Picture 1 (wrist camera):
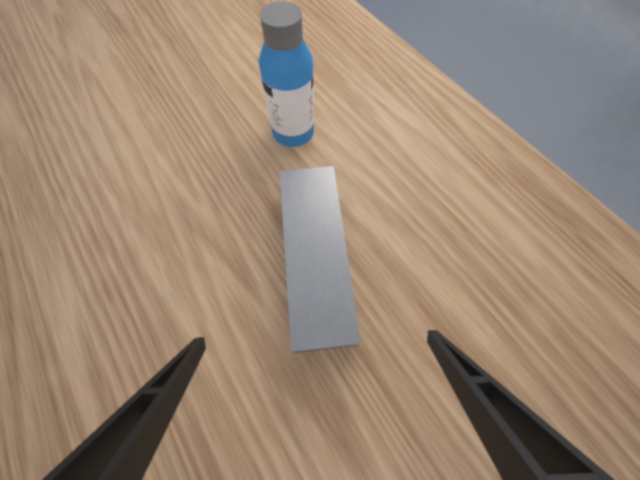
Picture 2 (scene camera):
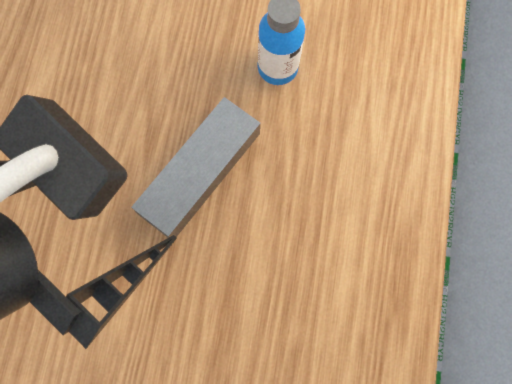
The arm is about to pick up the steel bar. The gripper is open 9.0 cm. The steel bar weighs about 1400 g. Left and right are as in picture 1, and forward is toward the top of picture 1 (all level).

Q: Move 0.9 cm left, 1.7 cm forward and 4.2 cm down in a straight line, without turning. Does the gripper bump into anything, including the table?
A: No.
